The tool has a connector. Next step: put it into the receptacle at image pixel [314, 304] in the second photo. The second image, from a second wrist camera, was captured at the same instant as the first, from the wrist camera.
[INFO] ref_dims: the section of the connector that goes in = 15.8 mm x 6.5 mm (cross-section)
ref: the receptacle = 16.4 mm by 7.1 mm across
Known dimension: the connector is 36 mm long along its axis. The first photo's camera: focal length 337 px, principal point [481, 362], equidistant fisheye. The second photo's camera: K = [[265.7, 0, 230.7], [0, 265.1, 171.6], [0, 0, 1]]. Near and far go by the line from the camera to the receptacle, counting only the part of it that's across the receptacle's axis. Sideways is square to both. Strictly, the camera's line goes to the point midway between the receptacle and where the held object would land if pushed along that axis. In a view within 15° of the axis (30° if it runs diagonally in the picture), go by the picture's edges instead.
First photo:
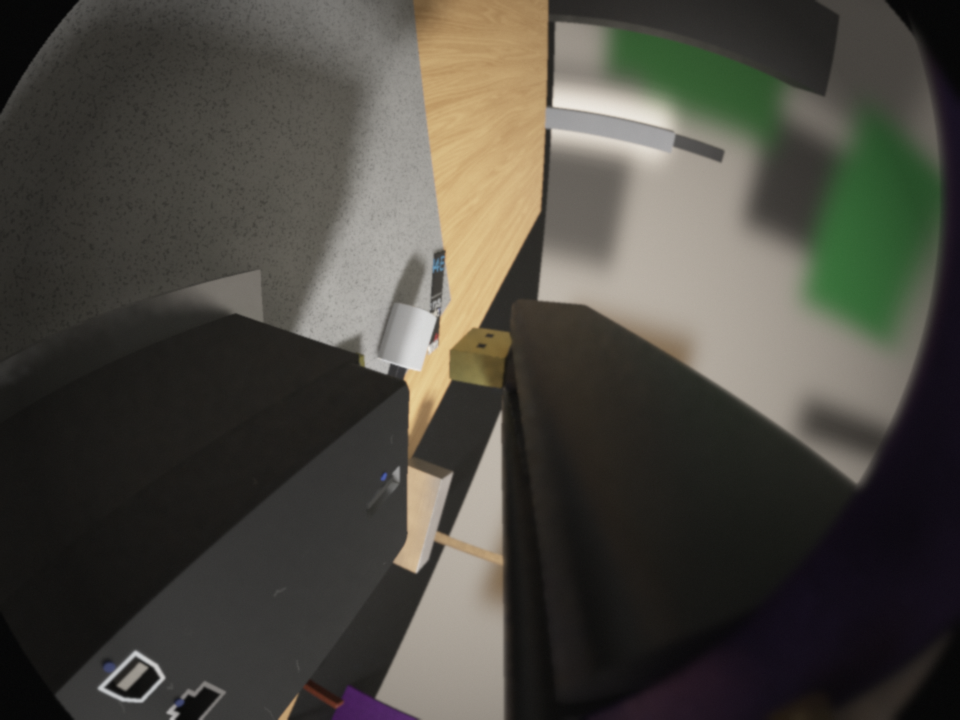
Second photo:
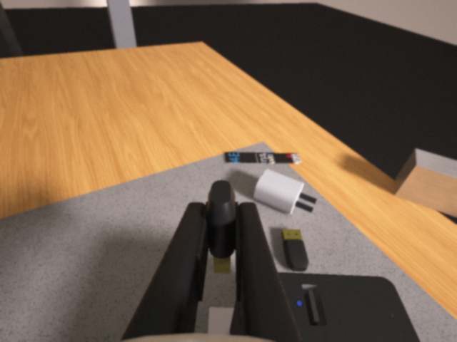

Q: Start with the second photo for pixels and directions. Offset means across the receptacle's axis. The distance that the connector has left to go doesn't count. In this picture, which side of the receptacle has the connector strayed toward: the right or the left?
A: It has strayed toward the left.
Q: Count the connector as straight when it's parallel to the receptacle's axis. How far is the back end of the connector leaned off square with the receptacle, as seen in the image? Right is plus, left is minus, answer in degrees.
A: -6°
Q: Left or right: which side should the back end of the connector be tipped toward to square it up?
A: Right
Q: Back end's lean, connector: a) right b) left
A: b
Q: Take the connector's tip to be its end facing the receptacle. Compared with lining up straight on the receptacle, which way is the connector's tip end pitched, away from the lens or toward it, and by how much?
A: Toward the lens, 2°
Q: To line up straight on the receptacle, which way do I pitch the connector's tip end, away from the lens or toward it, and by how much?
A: Away from the lens, 2°
